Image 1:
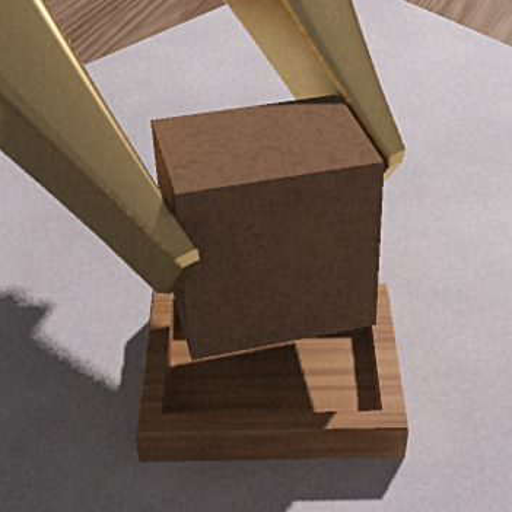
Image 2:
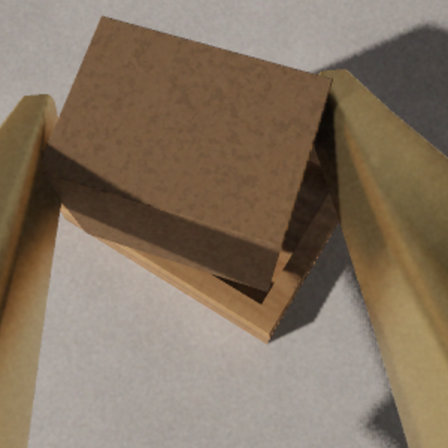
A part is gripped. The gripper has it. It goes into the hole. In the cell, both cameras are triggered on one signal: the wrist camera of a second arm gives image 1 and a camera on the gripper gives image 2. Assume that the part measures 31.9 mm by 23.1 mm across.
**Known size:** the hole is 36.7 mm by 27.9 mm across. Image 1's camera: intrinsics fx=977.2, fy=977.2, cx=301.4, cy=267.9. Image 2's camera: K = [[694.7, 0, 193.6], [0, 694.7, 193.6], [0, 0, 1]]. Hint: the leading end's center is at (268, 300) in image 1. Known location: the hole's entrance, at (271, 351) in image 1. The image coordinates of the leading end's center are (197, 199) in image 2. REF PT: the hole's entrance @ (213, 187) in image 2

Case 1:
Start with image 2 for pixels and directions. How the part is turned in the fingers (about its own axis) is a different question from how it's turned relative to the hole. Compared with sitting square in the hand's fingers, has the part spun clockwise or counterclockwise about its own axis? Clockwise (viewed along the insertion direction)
Clockwise

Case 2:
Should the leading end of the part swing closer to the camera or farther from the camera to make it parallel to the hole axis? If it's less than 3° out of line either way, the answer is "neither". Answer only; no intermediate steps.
Closer

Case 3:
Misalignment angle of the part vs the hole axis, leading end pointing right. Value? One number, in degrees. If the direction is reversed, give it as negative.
1

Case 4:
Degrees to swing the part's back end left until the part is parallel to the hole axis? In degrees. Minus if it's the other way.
-1

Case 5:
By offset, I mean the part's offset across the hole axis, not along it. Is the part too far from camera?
No

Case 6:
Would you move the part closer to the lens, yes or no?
No

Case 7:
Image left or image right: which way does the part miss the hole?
Image left

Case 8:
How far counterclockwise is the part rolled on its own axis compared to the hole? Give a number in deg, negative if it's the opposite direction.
14

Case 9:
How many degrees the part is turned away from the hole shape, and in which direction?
14° counterclockwise
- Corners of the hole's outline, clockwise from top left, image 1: (172, 298), (368, 296), (382, 410), (161, 414)
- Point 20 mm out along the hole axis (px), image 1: (270, 266)
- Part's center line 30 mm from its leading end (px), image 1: (263, 153)
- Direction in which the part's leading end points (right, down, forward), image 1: [0.01, 0.79, 0.61]
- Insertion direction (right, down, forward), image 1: [-0.01, 0.75, 0.66]
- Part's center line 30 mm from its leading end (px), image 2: (187, 131)
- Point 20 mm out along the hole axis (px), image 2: (212, 140)
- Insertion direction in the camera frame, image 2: [0.03, 0.36, 0.93]
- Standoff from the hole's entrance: 7.1 mm
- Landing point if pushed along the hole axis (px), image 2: (198, 213)
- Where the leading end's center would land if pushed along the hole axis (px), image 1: (269, 329)
